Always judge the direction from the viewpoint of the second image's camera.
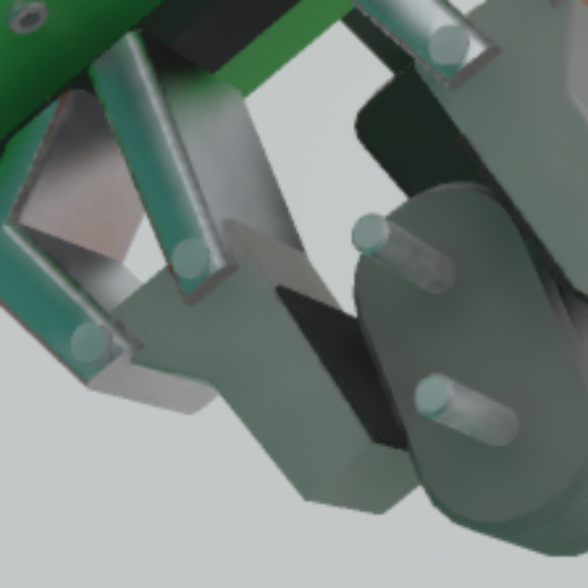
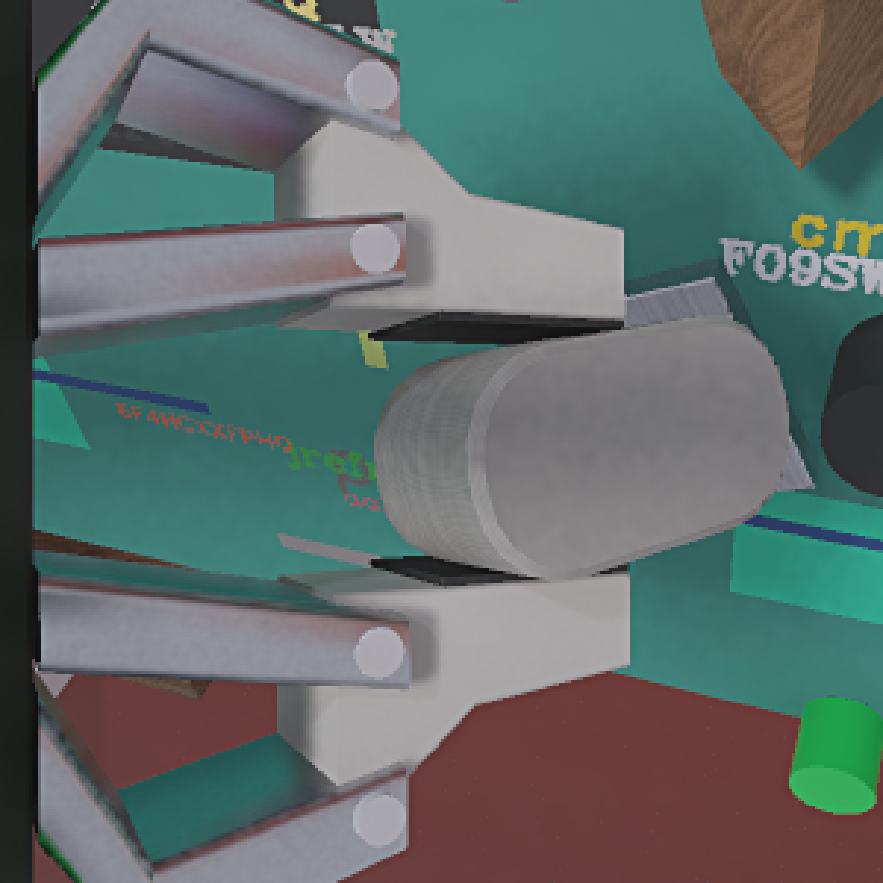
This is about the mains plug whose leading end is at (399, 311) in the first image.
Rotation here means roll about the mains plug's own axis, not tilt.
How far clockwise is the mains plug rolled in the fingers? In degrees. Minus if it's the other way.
-11
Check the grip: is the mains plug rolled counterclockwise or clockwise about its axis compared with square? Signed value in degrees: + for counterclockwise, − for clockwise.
+11
